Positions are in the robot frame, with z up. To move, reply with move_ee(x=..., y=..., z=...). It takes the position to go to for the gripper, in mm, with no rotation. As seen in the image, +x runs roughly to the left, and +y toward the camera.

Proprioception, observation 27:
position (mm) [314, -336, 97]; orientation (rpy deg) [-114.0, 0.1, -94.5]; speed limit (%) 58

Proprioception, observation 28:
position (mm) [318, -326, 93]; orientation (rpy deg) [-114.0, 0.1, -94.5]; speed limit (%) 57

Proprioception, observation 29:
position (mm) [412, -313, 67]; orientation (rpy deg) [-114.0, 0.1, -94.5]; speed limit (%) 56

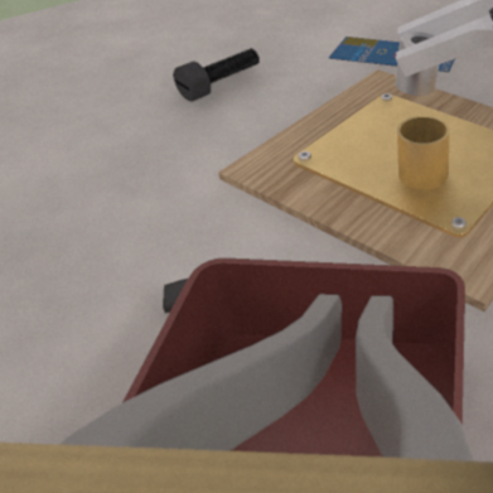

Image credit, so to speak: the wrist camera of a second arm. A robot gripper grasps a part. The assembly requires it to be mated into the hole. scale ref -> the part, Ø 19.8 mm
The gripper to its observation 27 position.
move_ee(x=314, y=-336, z=97)

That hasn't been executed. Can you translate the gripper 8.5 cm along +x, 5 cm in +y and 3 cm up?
move_ee(x=497, y=-263, z=97)

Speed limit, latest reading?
56%
